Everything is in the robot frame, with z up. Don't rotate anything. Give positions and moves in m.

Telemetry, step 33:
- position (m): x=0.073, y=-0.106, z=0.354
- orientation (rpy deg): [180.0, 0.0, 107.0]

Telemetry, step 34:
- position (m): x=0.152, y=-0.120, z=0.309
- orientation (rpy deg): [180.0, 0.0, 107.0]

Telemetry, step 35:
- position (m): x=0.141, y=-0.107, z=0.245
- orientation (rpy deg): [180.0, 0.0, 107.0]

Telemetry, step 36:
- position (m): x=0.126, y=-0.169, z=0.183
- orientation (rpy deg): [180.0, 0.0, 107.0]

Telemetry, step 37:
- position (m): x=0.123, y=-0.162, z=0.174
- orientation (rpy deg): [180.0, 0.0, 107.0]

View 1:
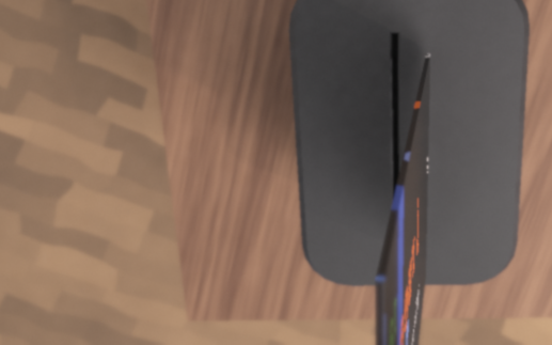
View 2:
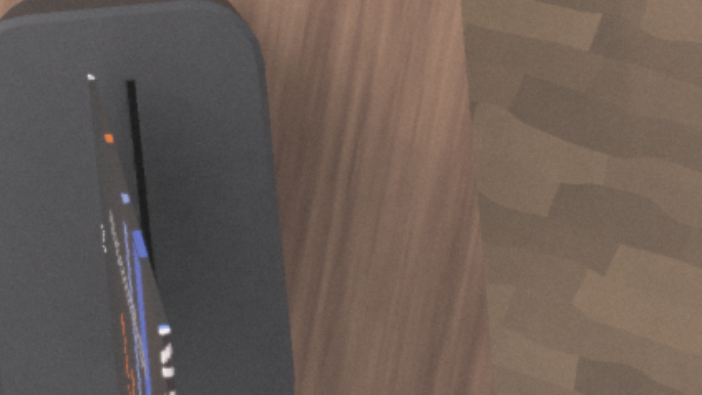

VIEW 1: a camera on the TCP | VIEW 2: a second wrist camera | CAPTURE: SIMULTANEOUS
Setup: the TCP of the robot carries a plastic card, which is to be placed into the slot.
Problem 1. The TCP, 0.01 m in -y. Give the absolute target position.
x=0.123, y=-0.172, z=0.174

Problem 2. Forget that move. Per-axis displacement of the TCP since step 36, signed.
x=-0.003, y=0.007, z=-0.009

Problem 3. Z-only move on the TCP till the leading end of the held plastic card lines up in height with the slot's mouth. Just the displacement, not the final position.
x=0.000, y=0.000, z=-0.005
